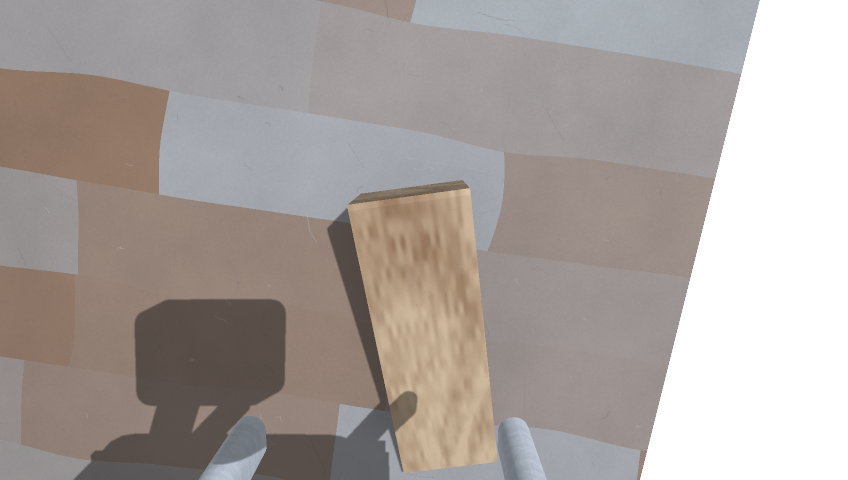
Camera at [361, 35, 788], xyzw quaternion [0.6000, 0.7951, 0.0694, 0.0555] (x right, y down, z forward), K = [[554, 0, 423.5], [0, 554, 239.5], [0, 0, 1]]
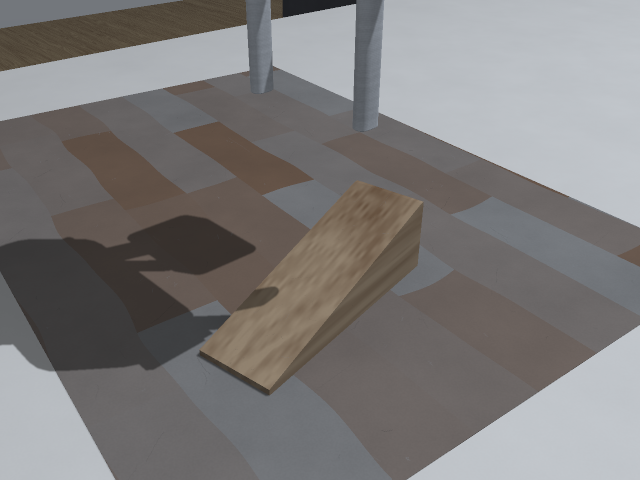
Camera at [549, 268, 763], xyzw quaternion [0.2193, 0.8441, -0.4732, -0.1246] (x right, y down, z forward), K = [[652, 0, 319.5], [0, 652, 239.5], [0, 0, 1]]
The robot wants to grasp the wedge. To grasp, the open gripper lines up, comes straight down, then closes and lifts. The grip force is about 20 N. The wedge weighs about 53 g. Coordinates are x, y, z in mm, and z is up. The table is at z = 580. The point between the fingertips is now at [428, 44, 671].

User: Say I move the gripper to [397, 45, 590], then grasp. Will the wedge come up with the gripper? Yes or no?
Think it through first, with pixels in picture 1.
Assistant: Open fingertips: [352, 245] and [498, 246]
Their height above the table: 10 mm
Way in: clear.
The fingers overlap it by 23 mm from their tips.
Width at the pads: 38 mm
Once gripped, the pads press on it about 5° from head-on.
Weight: about 53 g
Center of mass: [426, 300], 20 mm horizontally from the middle of where it's gripped
The pads can hold that.
Answer: Yes

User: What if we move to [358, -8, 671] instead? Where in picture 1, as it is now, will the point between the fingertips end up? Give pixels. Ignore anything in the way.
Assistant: [225, 67]

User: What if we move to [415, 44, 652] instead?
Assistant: [399, 355]

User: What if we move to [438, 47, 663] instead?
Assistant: [385, 458]

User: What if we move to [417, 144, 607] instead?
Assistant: [681, 386]

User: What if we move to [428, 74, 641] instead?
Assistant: [493, 410]

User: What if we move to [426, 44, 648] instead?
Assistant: [390, 387]
